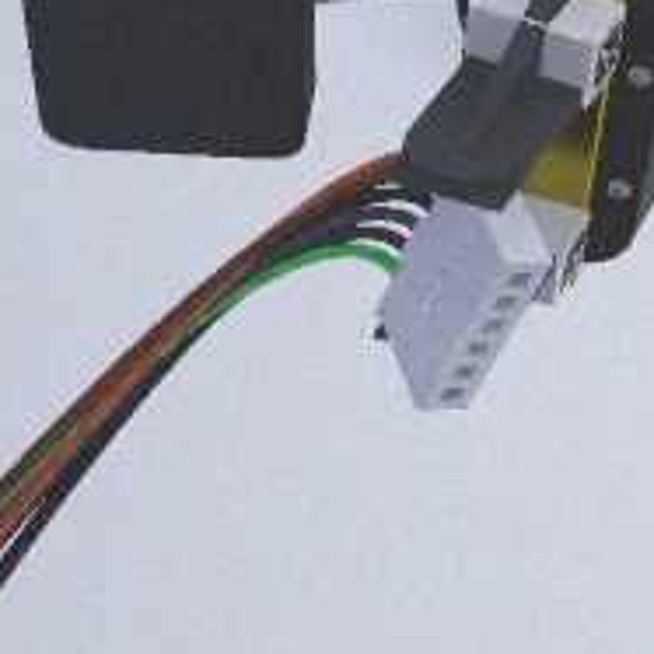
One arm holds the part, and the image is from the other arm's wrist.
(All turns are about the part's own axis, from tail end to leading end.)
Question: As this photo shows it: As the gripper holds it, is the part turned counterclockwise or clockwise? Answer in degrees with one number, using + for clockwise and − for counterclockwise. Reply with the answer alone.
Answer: 16.7
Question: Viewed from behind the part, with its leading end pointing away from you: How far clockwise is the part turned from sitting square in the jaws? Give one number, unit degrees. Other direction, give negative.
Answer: -16.7
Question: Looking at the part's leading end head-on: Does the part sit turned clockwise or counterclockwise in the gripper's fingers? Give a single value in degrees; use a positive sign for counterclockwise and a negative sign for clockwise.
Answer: -16.7
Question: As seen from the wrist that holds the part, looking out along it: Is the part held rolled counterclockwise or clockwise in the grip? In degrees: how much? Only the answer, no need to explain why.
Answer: counterclockwise, 16.7°
